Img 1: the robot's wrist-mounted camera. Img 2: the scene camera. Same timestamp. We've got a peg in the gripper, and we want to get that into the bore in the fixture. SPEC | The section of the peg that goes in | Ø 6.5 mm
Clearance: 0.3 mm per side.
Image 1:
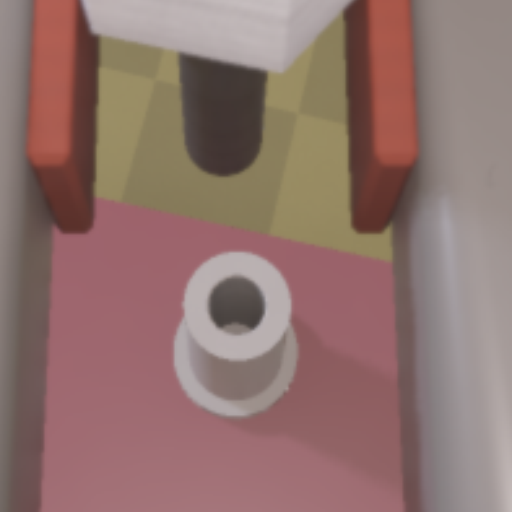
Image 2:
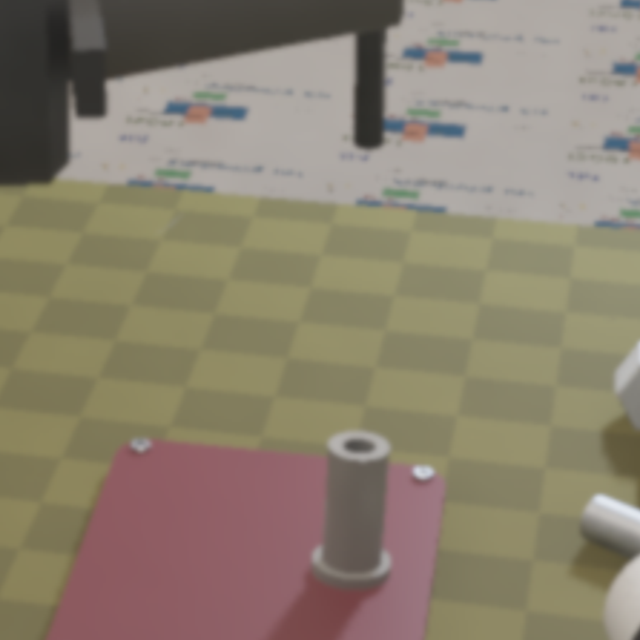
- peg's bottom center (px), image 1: [223, 139]
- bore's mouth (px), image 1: [237, 305]
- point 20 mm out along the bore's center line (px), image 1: [238, 264]
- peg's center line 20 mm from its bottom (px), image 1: [223, 62]
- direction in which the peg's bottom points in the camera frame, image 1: [0.00, 0.42, 0.91]
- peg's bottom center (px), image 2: [368, 144]
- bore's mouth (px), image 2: [359, 445]
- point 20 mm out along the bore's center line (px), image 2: [364, 362]
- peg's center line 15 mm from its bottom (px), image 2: [369, 76]
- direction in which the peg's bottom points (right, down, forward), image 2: [0.06, 0.90, 0.43]
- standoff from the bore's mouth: 69.1 mm
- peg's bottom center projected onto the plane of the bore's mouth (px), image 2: [349, 441]
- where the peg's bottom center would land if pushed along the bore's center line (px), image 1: [222, 320]
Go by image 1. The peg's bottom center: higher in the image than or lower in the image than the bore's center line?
lower
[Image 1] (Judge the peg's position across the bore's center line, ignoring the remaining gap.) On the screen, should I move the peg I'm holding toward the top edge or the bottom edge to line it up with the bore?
top
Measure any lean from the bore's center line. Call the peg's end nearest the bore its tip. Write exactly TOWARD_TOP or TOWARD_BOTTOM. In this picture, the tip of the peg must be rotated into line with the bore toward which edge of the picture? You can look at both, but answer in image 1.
TOWARD_BOTTOM
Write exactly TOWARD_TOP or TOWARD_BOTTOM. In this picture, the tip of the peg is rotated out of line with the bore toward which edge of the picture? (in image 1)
TOWARD_TOP
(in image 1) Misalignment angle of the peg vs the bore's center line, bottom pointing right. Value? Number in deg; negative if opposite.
0.0
